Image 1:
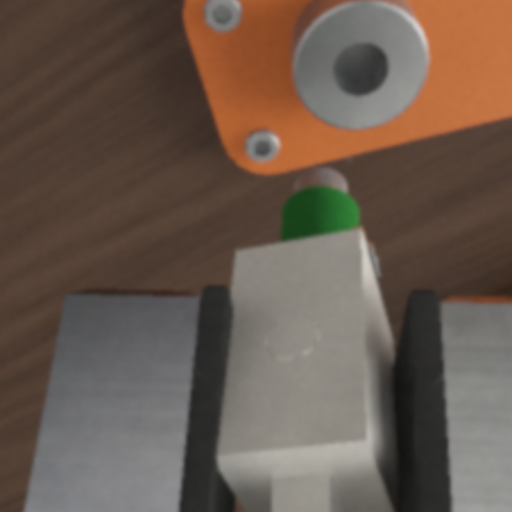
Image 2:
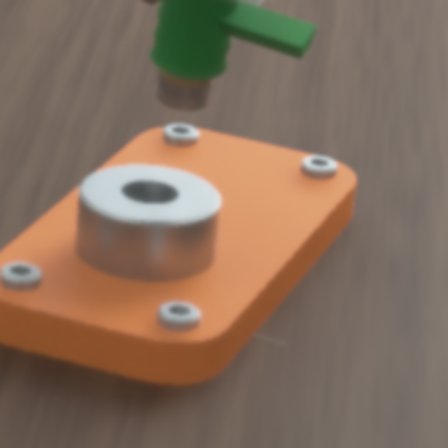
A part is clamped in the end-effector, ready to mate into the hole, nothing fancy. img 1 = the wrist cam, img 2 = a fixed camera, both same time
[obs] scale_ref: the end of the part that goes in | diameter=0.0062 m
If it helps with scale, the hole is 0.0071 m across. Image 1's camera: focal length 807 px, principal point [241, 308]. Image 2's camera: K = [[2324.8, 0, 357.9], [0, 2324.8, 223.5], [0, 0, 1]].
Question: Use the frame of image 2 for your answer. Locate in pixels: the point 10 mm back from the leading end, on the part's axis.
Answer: [195, 21]

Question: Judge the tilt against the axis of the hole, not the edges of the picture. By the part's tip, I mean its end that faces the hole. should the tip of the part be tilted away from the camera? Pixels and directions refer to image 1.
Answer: yes

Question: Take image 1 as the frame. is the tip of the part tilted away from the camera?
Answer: no

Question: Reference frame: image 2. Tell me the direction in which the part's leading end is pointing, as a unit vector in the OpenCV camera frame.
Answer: [-0.19, 0.82, 0.53]

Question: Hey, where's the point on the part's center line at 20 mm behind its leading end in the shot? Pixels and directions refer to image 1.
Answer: [317, 314]

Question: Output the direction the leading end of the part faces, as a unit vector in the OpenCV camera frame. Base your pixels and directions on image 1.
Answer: [0.08, -0.74, 0.67]

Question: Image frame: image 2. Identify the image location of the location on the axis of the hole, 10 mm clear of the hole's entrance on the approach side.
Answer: [156, 115]

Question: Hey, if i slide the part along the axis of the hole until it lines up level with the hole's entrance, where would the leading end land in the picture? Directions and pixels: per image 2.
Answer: [170, 225]

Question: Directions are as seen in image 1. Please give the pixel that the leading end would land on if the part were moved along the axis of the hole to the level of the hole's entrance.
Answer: [312, 124]

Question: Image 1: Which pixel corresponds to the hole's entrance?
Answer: [360, 69]

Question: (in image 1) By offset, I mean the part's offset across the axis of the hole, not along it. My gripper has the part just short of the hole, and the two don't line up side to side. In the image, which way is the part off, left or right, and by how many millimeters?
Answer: Left, 7 mm

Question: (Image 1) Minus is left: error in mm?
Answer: -7 mm

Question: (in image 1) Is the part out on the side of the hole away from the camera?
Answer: Yes

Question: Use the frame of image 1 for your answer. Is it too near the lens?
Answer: No

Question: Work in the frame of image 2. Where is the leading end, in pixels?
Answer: [181, 97]

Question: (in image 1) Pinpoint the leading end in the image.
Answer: [320, 187]

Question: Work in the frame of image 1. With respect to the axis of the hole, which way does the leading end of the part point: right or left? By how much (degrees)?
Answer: 6° right

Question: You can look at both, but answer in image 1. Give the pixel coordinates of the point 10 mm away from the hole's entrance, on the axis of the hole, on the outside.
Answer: [370, 104]

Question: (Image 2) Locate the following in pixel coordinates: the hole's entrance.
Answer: [150, 192]

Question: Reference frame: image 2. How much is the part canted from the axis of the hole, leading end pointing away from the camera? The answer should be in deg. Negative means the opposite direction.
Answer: 9

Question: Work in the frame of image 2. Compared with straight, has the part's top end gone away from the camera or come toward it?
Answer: Toward
